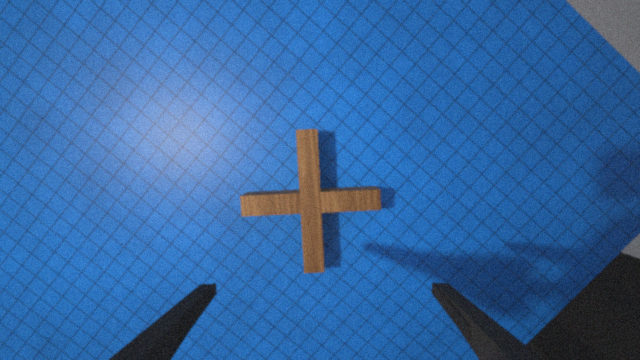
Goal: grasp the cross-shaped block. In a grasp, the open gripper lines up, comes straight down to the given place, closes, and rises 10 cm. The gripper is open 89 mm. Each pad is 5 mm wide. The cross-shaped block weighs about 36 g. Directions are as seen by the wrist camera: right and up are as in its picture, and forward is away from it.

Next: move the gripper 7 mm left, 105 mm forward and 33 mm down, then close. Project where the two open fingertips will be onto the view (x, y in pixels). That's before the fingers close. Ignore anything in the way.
(255, 279) and (369, 279)

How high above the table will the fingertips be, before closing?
12 mm

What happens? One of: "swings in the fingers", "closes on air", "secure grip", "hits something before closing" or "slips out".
closes on air
